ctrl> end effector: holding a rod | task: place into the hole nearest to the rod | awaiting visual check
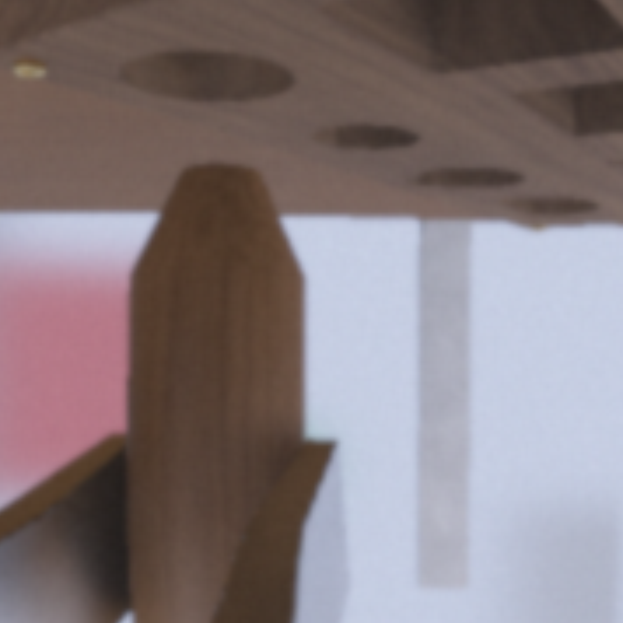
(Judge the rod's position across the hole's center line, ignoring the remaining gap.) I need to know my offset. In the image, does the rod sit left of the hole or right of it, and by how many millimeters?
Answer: Right of it, 2.6 mm

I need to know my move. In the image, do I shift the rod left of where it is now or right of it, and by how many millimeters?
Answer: Left of it, 2.6 mm

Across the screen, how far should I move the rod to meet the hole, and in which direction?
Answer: 2.6 mm to the left
